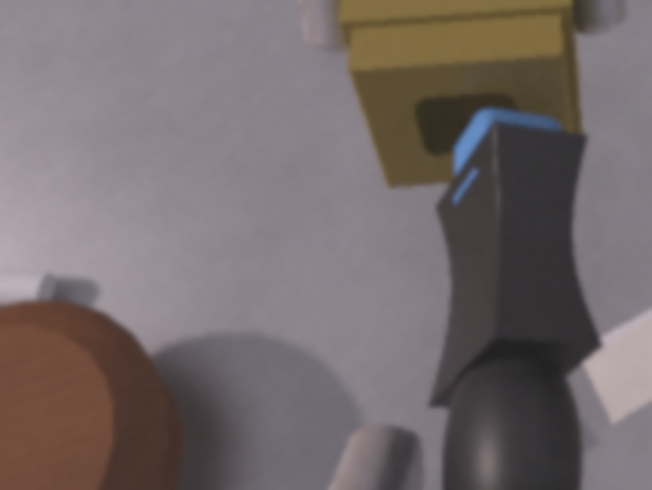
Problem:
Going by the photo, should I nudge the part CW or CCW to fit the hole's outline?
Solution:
Nudge it 26° CCW.
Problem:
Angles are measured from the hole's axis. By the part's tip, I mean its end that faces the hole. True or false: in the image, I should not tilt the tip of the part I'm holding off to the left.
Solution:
True
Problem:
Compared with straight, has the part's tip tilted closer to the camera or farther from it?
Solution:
Closer to the camera.
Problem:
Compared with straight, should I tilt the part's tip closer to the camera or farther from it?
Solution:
Farther from the camera.
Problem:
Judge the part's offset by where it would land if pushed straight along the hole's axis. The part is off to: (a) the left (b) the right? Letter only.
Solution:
b
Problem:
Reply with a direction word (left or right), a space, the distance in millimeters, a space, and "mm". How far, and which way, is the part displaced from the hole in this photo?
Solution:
right 5.0 mm
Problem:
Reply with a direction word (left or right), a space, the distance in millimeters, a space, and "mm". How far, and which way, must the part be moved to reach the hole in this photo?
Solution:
left 5.0 mm
